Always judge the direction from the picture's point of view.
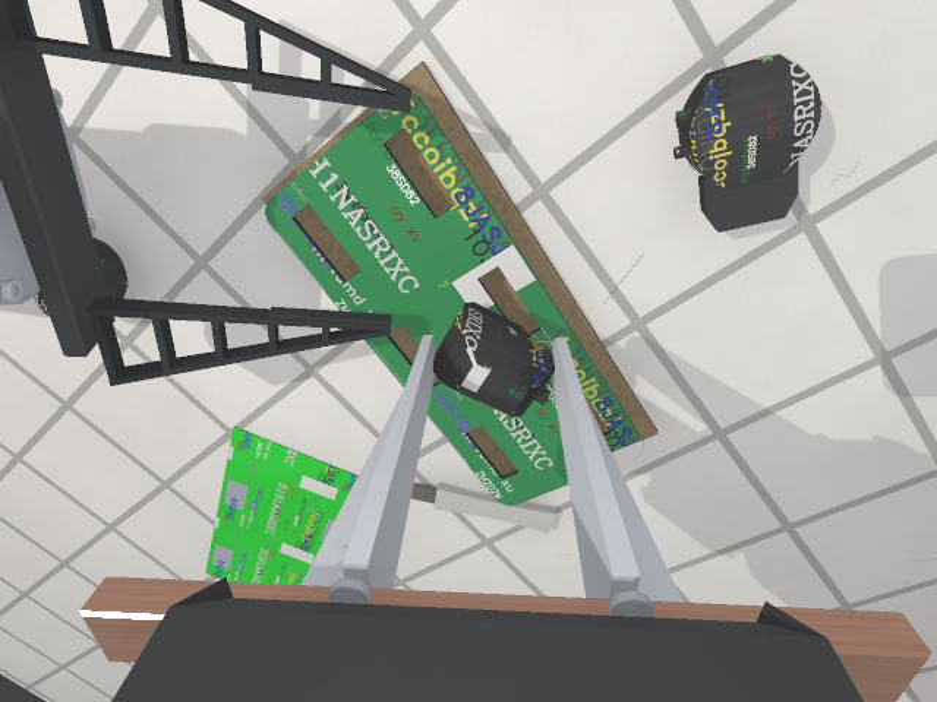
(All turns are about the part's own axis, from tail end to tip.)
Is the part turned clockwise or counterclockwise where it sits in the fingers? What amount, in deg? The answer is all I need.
Clockwise, 28.3°

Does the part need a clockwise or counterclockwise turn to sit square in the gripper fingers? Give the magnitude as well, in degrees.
Counterclockwise, 28.3°
